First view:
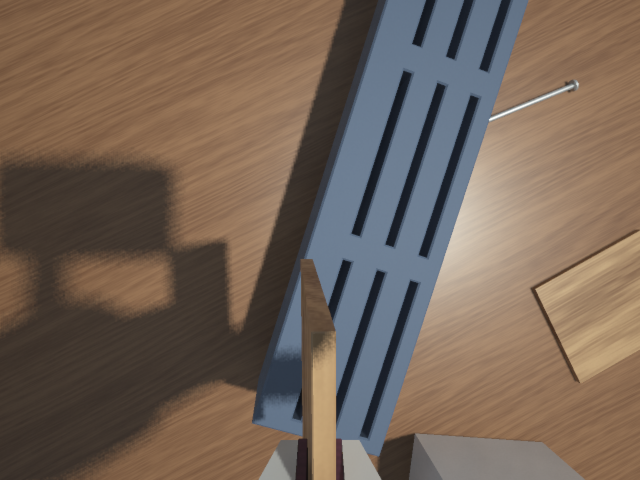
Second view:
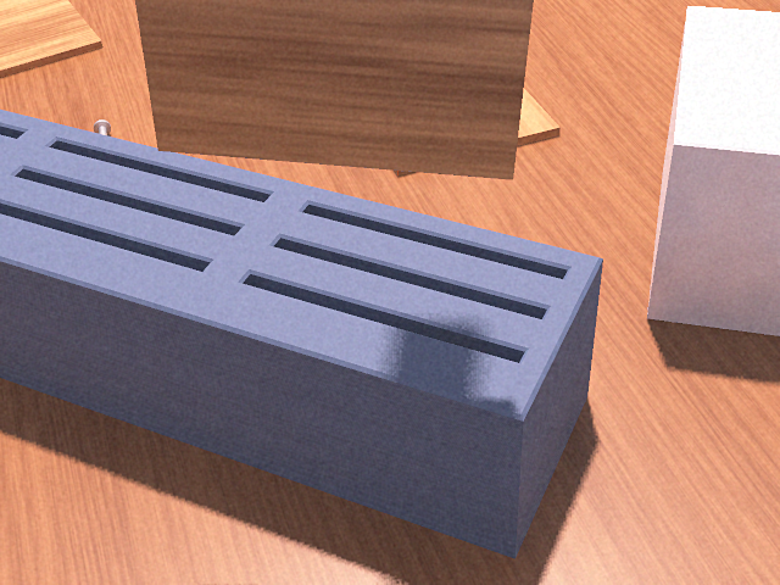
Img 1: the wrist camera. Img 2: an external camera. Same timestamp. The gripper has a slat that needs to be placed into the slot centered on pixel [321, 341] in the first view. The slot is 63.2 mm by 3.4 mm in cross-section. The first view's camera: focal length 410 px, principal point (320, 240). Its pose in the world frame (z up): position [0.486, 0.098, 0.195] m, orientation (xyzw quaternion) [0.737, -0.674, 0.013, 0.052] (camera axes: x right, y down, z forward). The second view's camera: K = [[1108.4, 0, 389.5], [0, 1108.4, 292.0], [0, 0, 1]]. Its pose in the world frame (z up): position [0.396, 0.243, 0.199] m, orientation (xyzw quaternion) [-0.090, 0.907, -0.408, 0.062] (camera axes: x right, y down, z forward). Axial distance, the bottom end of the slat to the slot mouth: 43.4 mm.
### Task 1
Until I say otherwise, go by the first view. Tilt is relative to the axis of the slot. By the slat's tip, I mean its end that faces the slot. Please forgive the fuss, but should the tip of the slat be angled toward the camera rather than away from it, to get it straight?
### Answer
No
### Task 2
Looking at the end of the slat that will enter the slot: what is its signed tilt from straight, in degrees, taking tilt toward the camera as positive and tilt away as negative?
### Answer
3°
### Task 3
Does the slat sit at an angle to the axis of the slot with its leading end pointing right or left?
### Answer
Right
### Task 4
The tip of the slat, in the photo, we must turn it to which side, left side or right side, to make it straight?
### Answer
left
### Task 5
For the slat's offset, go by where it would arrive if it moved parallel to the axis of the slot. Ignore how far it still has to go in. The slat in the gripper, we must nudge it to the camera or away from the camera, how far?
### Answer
Away from the camera, 6.1 mm.
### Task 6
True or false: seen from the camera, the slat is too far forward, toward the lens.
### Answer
True
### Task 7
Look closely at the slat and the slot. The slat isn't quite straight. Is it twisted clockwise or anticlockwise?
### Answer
anticlockwise
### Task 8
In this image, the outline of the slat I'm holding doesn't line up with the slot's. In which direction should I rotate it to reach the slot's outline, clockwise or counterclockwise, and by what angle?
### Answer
Clockwise, 18°.
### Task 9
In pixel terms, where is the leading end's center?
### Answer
(307, 374)
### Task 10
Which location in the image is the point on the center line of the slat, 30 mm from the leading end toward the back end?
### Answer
(313, 443)
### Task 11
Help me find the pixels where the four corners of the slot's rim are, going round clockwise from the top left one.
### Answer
(343, 259), (351, 262), (300, 421), (292, 419)
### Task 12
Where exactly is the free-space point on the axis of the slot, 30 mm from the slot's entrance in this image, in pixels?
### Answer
(331, 371)
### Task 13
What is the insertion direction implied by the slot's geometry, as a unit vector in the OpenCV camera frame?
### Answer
[-0.09, -0.06, 0.99]
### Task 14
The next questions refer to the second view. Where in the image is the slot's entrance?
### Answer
(377, 313)
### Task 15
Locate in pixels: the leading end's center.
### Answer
(334, 160)
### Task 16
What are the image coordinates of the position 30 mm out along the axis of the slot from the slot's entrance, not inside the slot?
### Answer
(370, 196)
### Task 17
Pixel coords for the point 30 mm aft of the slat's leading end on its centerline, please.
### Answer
(331, 6)
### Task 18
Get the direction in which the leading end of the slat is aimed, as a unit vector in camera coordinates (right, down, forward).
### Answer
[-0.02, 0.73, 0.68]
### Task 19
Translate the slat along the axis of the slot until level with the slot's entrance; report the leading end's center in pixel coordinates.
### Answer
(350, 338)
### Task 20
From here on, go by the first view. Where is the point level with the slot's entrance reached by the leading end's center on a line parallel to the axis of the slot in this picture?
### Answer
(300, 329)
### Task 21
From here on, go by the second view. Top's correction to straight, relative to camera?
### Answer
2° away from the camera.
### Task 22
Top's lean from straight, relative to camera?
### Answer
2° toward the camera.
